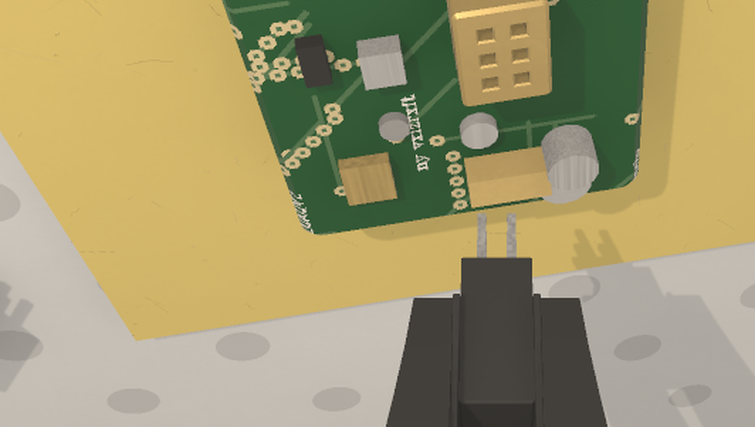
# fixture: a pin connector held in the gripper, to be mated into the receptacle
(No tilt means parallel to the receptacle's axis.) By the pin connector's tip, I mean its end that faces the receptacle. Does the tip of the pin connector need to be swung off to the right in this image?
No.

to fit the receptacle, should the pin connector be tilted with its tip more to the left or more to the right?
left

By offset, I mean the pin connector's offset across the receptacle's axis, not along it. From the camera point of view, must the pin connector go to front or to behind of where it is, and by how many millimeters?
To front, 23.7 mm

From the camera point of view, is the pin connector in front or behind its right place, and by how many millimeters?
Behind, 23.7 mm

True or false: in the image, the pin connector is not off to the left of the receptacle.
False

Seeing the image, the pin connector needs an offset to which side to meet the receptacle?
The right

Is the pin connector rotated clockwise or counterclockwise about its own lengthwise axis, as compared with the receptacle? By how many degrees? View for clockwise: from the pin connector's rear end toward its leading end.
4° clockwise

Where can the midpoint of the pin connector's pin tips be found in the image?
(496, 234)

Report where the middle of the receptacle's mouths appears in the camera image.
(504, 58)

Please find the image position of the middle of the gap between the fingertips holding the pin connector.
(496, 327)

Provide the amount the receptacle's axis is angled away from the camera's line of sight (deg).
44

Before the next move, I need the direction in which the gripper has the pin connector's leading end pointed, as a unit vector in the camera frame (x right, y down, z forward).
[0.00, -0.83, 0.56]

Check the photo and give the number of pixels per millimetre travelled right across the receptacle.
9.4

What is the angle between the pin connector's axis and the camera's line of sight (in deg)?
52

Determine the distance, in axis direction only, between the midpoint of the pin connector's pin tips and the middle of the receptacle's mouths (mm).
4.8

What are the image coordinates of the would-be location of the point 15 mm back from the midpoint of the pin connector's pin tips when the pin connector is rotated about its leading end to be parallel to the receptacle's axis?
(515, 337)

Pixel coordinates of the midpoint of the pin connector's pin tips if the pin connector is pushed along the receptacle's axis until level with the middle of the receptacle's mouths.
(491, 203)
